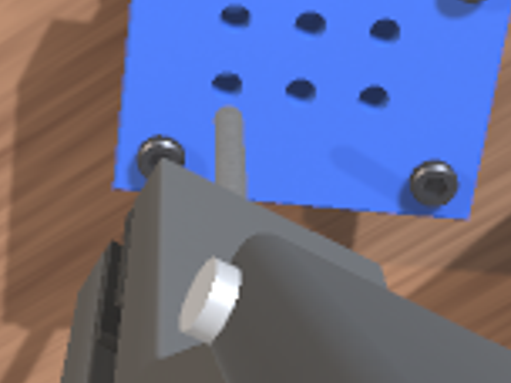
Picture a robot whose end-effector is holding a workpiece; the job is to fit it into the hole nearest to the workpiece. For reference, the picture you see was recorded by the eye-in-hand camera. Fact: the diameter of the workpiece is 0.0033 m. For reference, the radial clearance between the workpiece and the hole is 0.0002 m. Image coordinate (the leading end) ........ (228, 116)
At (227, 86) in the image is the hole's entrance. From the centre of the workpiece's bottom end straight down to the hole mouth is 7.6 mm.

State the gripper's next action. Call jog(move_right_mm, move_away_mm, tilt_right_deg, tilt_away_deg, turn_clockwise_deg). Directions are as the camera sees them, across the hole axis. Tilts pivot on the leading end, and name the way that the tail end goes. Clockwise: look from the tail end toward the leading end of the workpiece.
jog(0.0, 0.0, 0, 0, 0)
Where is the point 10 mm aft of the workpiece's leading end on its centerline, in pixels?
(230, 161)
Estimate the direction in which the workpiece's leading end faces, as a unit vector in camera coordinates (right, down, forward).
[-0.01, -0.35, 0.94]
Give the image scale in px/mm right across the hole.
8.4
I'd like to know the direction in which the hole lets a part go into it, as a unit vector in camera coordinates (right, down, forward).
[-0.01, -0.35, 0.94]
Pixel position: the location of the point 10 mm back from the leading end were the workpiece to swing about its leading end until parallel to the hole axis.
(230, 162)
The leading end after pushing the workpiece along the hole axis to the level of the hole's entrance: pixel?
(227, 86)
